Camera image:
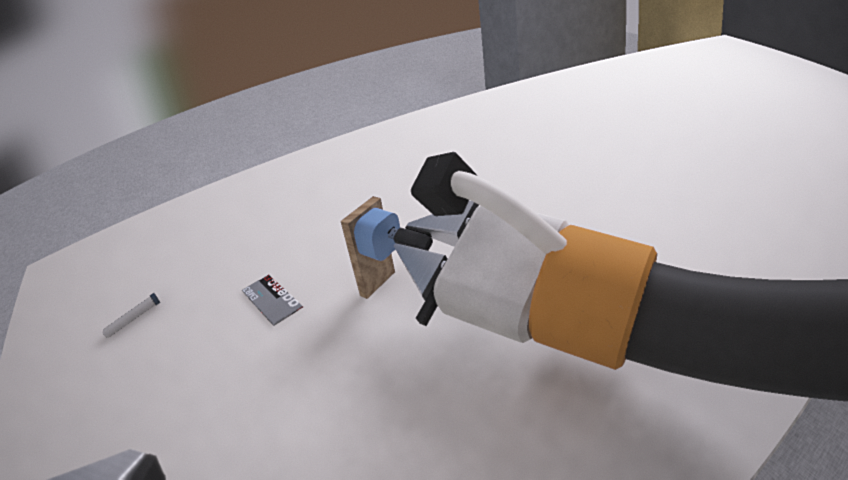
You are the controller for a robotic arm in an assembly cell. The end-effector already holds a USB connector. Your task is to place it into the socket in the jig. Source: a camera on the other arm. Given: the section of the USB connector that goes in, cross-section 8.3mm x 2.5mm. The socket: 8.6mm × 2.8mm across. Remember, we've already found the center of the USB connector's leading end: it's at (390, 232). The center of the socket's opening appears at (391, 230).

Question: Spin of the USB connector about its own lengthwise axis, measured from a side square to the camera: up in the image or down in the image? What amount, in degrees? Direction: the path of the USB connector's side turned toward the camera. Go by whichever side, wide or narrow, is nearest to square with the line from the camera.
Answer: Can't tell exactly from this view: somewhere between 49° up and 13° up. I'd look again from closer, or from another side.
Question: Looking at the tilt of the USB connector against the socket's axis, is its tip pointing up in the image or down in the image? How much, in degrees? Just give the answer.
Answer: 0°
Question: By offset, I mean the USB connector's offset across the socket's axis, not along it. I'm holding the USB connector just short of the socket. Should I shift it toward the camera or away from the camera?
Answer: I should shift it away from the camera.
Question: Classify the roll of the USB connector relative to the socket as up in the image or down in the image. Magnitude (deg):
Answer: Can't tell exactly from this view: probably between 8° down and 44° down. I'd look again from closer, or from another side.
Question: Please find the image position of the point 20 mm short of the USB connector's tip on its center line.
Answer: (412, 239)
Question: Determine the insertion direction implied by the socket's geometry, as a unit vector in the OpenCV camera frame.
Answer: [-0.82, -0.25, 0.52]
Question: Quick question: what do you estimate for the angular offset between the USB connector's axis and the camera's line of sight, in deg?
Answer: 53°
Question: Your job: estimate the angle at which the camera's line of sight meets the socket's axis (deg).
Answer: 55°
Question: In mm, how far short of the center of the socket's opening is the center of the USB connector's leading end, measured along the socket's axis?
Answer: 2 mm
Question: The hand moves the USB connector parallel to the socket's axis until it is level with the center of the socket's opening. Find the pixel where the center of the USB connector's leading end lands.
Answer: (388, 232)
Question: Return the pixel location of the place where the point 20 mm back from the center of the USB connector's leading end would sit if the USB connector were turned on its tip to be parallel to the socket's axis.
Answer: (413, 239)
